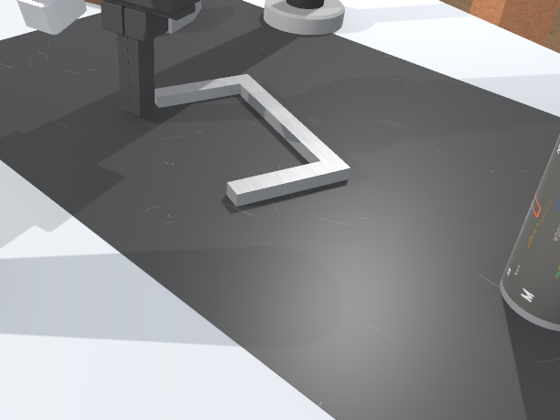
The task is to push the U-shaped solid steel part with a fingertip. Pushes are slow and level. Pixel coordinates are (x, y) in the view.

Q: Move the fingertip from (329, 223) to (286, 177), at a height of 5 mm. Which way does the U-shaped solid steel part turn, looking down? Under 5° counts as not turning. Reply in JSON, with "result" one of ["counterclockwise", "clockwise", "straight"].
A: {"result": "straight"}
